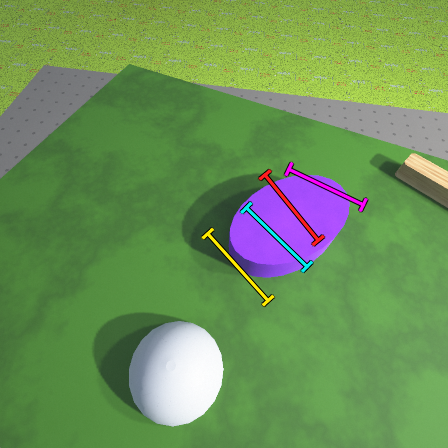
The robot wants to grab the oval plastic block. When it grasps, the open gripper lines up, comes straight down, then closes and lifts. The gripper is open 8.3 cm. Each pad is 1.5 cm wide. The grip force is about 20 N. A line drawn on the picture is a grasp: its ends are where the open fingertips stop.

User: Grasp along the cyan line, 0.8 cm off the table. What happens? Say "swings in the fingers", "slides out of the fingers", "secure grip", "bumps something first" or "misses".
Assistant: secure grip
